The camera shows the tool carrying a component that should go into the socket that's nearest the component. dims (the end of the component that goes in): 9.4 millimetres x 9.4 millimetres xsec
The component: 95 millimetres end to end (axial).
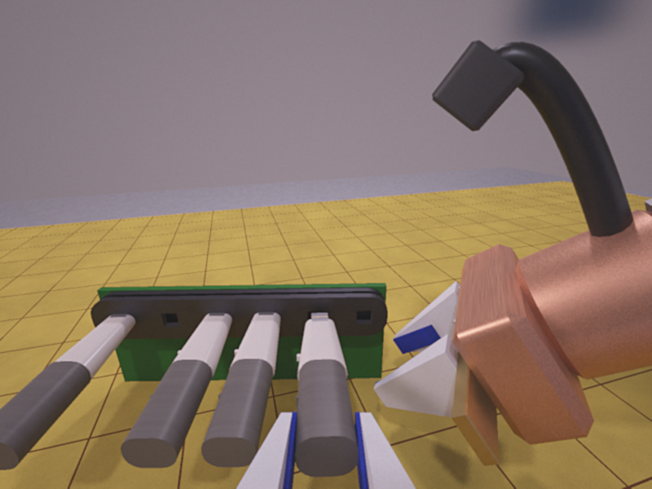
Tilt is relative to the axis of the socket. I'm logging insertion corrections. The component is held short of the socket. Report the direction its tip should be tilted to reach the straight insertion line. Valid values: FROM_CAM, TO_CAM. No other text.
TO_CAM

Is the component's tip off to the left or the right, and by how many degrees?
The left, 2°

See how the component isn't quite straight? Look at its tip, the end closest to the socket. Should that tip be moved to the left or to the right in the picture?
Right

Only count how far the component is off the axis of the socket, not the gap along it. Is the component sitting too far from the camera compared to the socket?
No

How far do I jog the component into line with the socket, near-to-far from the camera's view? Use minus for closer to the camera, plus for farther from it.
+3.2 mm

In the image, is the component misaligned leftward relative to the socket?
No

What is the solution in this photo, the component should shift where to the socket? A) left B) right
A
